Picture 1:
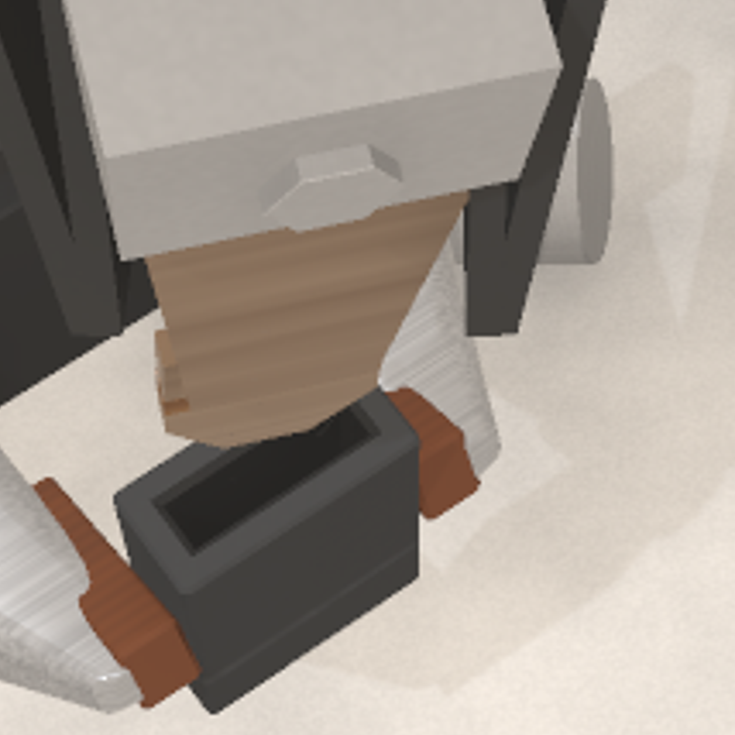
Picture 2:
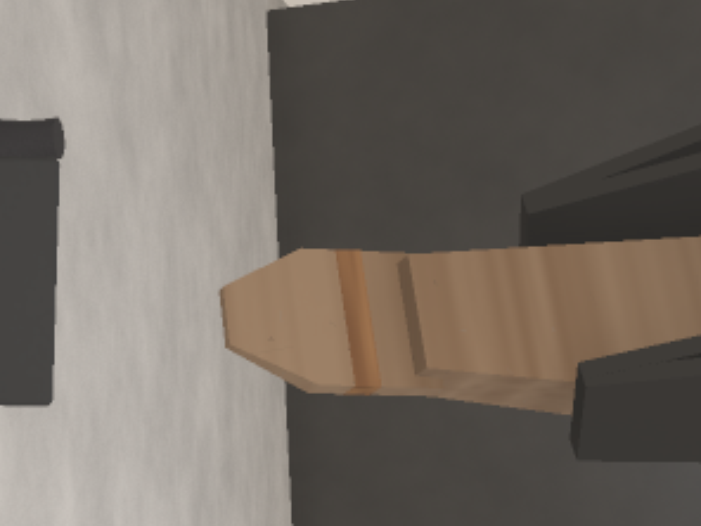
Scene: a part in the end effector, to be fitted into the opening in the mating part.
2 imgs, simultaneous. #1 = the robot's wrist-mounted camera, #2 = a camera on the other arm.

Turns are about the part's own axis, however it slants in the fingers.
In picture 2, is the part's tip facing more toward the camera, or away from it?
Toward
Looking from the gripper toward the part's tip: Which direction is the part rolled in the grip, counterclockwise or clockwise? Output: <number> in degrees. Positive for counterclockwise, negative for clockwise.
14
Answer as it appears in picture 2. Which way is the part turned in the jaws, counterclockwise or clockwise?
Clockwise
